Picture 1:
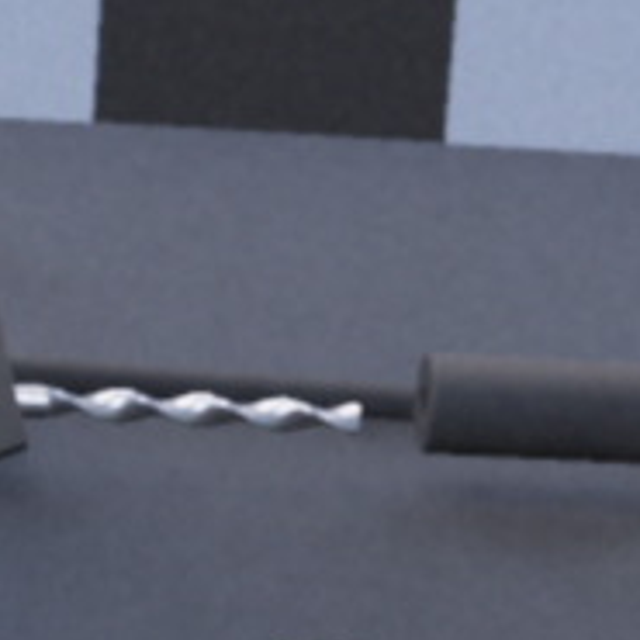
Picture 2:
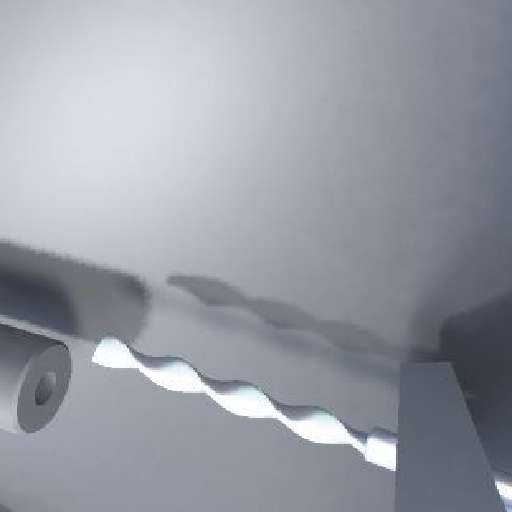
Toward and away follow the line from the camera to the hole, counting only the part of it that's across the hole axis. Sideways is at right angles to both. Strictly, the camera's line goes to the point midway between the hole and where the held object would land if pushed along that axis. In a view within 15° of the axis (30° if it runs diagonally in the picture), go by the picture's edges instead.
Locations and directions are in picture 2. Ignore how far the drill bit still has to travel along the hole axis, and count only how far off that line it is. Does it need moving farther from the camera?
Yes.
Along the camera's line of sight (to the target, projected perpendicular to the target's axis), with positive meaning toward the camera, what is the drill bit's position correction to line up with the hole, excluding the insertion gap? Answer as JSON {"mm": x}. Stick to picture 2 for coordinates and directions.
{"mm": -5.4}
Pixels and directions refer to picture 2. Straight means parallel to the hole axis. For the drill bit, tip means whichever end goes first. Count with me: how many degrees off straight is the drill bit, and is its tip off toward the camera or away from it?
4 degrees, toward the camera.
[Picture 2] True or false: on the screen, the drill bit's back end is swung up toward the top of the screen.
False
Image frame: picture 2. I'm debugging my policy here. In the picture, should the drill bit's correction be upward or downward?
Downward
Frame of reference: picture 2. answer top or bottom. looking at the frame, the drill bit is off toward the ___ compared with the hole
top
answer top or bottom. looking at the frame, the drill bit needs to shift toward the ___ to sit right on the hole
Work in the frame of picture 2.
bottom
